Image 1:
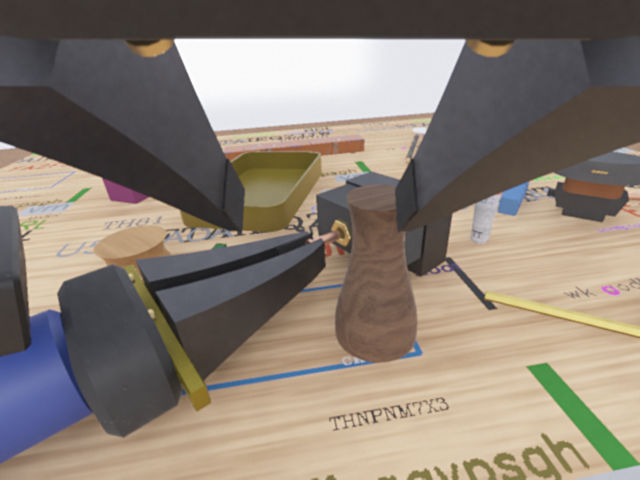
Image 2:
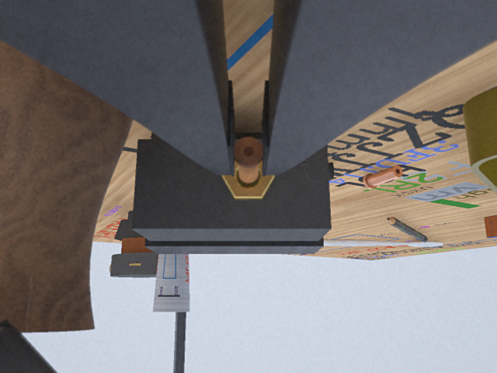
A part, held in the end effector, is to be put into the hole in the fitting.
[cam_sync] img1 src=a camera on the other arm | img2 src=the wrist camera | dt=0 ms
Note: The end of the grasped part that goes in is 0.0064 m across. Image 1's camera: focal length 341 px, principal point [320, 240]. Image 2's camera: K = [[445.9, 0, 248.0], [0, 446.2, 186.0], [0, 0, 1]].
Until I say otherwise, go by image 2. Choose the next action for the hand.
It's lined up and straight, so guide it straight in.
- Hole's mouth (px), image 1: [340, 233]
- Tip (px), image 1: [337, 234]
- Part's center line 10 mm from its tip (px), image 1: [324, 240]
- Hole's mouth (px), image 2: [248, 175]
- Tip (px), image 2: [248, 173]
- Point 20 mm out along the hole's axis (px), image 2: [248, 155]
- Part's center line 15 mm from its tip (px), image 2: [248, 159]
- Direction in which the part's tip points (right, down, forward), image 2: [0.00, 0.26, 0.97]
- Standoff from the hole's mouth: 3 mm
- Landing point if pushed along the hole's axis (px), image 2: [248, 175]
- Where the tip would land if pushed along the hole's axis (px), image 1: [340, 233]
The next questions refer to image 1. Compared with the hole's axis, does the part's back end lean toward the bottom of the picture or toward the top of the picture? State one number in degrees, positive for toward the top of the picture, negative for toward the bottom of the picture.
0.0
